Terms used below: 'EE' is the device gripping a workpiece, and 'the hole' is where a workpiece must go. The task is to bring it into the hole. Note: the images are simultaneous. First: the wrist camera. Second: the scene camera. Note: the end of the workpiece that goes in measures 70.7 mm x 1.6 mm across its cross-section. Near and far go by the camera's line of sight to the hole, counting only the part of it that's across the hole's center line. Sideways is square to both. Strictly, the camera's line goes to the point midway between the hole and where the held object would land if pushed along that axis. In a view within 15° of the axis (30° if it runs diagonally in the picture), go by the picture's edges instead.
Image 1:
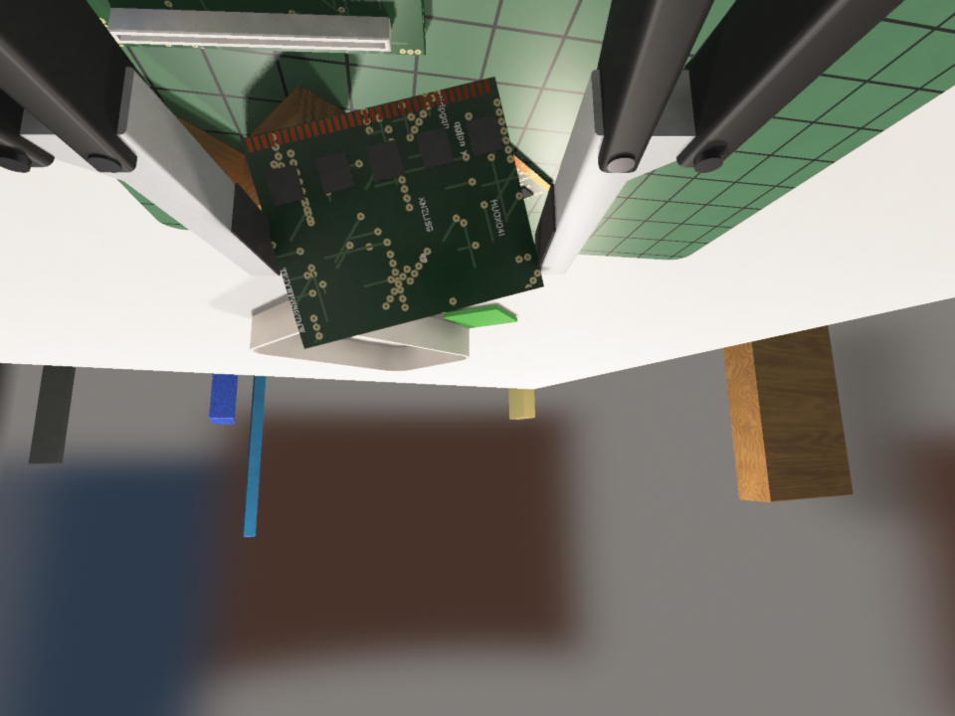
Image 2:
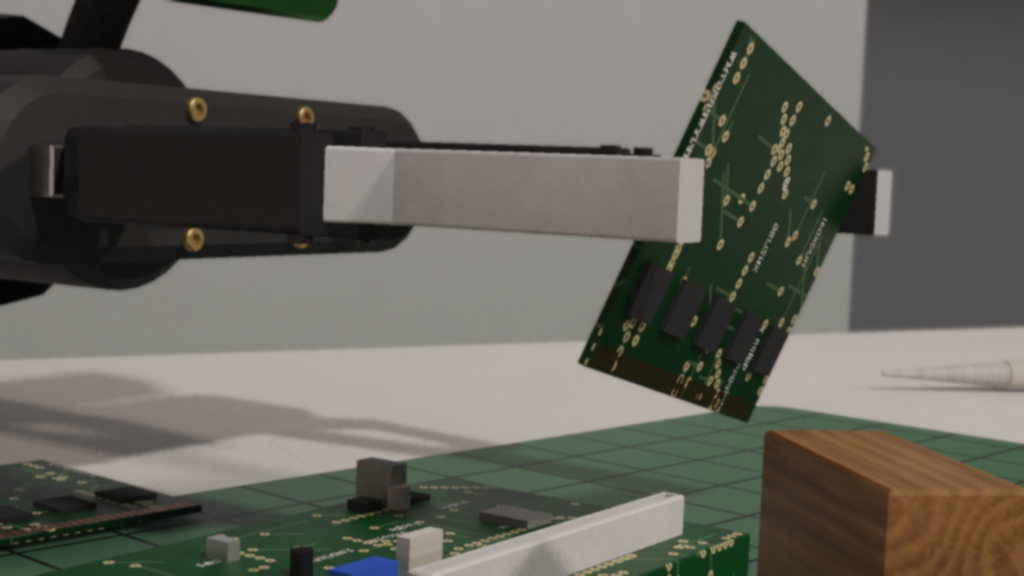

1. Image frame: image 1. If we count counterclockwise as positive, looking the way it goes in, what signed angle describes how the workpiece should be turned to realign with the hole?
-2°

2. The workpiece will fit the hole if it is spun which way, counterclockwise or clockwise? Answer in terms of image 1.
clockwise

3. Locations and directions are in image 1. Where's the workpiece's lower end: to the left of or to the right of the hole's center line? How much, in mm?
30.3 mm right

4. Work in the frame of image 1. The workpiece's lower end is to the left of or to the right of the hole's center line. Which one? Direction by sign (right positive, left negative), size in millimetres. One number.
30.3

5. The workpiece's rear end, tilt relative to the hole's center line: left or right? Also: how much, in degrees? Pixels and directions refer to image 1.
19° right

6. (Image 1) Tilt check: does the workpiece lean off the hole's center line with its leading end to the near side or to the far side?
near side

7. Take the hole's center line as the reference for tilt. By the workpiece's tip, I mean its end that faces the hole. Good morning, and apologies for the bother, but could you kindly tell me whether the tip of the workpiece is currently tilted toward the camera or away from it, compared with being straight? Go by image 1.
Toward
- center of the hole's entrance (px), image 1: x=253, y=41
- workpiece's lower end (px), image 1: x=368, y=108
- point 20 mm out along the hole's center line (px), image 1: x=247, y=107
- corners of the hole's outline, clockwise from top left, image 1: x=119, y=34, x=380, y=42, x=381, y=48, x=124, y=40
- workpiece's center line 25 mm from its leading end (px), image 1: x=393, y=200
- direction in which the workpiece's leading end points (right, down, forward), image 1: [-0.25, -0.96, -0.13]
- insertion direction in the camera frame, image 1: [-0.01, -0.98, 0.18]
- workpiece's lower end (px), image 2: x=671, y=396
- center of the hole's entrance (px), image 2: x=562, y=527
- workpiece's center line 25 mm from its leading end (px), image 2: x=732, y=266
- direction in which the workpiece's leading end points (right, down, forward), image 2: [-0.42, 0.91, 0.03]
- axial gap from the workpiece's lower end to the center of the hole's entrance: 18.2 mm
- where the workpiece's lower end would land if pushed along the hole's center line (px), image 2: x=666, y=499
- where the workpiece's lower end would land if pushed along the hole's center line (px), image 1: x=370, y=49

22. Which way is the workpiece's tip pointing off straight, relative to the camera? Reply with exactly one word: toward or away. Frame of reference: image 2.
toward
